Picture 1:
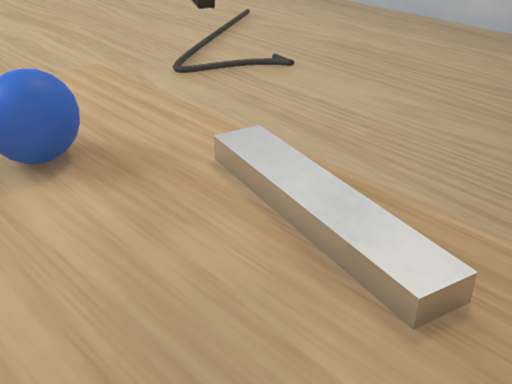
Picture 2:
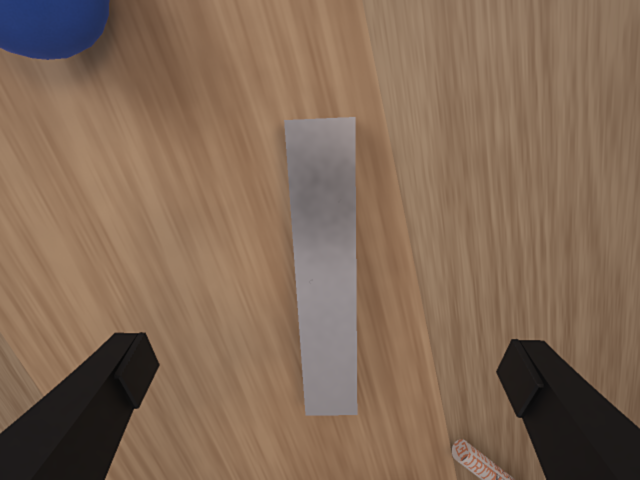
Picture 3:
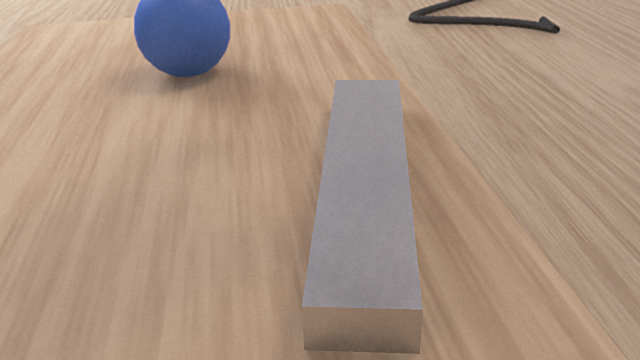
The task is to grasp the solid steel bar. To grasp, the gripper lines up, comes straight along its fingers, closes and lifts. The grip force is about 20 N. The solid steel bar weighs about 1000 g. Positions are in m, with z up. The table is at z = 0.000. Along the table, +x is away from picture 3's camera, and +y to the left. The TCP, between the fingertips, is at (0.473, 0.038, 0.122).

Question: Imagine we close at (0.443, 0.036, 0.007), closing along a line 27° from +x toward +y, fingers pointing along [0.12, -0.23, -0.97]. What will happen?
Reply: A finger hits the solid steel bar on the way in.
